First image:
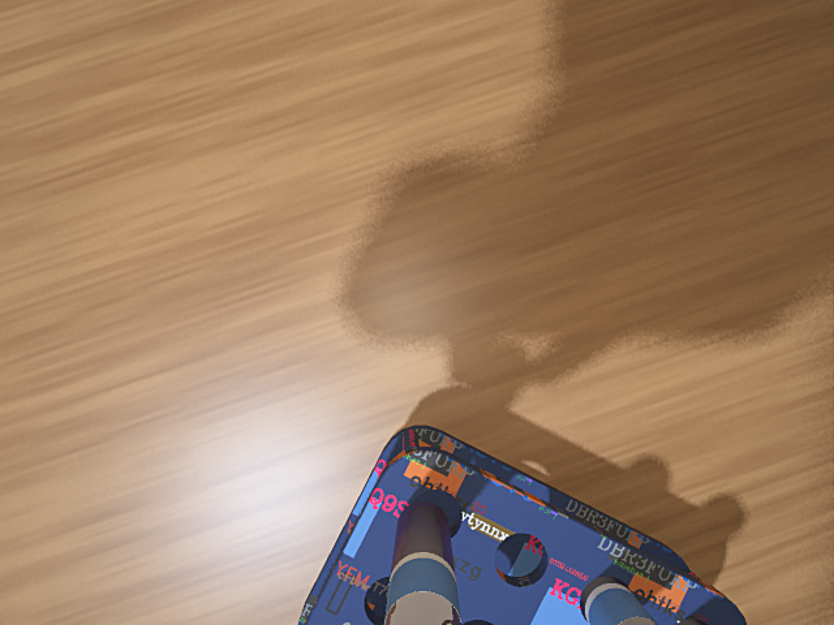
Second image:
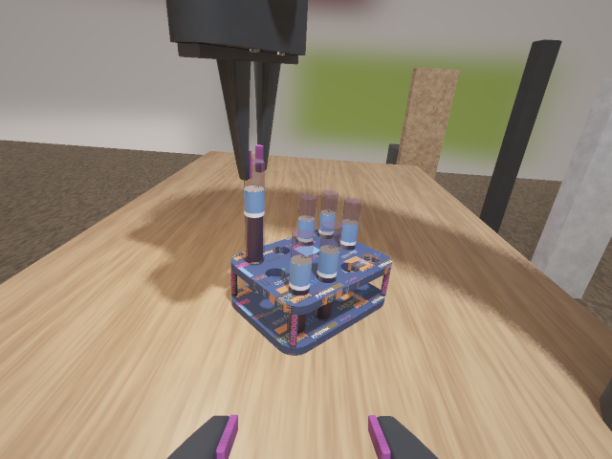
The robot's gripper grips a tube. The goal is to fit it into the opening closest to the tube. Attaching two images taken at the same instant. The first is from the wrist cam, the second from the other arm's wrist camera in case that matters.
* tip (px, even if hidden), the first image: [423, 526]
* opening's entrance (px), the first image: [435, 516]
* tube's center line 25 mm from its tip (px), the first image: [423, 561]
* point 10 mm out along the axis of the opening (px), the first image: [437, 528]
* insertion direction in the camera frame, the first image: [-0.03, 0.01, 1.00]
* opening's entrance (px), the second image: [254, 259]
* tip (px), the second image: [255, 259]
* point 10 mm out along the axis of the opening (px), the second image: [255, 247]
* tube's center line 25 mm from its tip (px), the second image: [254, 230]
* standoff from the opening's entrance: 2 mm
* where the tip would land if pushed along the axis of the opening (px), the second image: [255, 261]
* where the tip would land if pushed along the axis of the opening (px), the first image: [422, 523]
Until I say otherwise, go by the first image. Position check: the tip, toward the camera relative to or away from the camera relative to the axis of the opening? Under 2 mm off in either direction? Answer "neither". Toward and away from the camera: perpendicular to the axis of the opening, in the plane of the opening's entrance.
neither
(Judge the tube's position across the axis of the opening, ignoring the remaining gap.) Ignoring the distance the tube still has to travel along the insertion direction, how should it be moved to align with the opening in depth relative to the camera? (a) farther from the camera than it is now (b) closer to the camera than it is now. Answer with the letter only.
b
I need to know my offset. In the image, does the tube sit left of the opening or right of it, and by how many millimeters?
Left of it, 4 mm
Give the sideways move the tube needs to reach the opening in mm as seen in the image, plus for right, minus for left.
+4 mm
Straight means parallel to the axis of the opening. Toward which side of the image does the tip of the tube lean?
Right
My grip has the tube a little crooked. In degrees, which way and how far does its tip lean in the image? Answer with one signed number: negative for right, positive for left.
-2°
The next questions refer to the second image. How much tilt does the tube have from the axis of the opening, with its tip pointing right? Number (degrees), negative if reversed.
1
